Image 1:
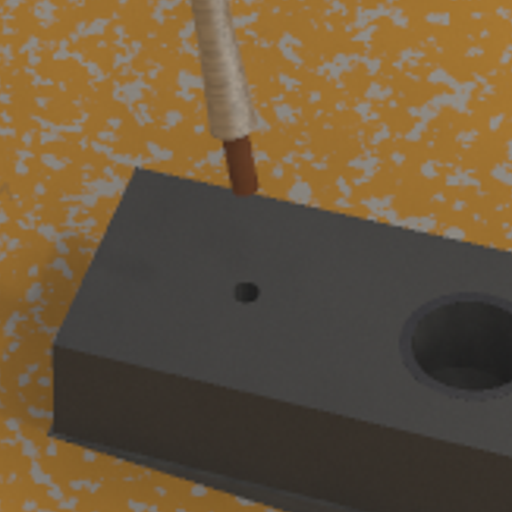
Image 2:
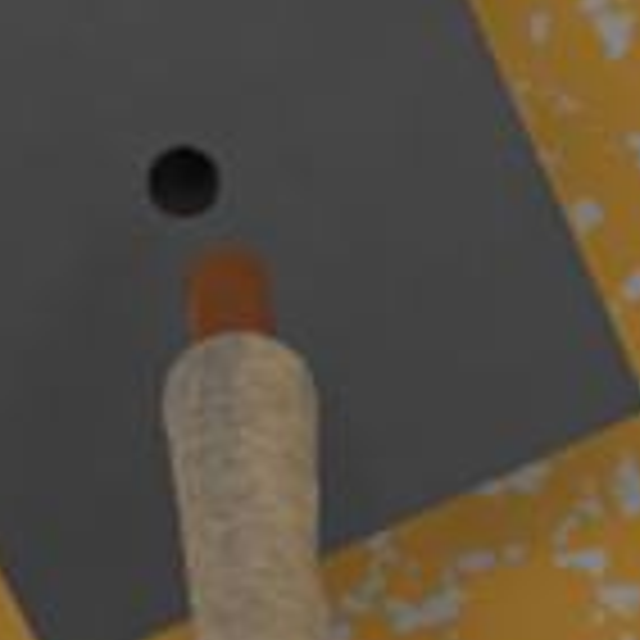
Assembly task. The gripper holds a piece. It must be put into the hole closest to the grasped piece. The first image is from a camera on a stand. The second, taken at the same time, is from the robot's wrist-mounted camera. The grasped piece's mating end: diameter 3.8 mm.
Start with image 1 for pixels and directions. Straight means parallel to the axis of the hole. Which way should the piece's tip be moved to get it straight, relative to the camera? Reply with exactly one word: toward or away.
away

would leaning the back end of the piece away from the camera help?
no

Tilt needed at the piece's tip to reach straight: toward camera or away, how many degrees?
Away, 9°

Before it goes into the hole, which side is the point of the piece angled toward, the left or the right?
It's angled toward the right.

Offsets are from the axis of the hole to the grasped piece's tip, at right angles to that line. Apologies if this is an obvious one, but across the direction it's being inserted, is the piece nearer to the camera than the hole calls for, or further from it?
nearer

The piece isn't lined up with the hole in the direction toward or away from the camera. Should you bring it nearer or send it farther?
Farther

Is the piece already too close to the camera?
Yes

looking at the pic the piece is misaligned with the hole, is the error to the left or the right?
to the left
